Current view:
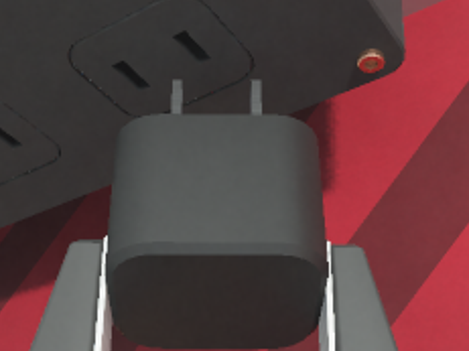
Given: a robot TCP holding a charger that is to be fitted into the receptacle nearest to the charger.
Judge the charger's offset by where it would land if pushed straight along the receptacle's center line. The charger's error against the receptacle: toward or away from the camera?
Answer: Away

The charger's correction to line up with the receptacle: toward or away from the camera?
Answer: Toward

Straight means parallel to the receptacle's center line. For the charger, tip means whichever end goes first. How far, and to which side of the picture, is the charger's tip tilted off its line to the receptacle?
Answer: 2° to the left

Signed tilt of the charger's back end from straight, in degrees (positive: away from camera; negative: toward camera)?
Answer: -5°

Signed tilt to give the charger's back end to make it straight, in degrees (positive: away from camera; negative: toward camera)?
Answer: +5°

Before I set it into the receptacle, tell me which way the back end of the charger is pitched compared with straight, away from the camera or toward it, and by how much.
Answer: Toward the camera by 5°

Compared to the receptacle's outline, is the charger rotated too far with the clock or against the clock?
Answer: with

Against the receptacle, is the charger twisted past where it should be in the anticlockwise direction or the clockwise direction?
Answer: clockwise

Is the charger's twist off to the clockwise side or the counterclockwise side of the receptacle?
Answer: clockwise

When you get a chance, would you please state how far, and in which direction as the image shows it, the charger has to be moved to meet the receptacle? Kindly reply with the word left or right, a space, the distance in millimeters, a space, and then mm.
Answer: left 9.5 mm

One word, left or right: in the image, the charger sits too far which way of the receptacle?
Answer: right
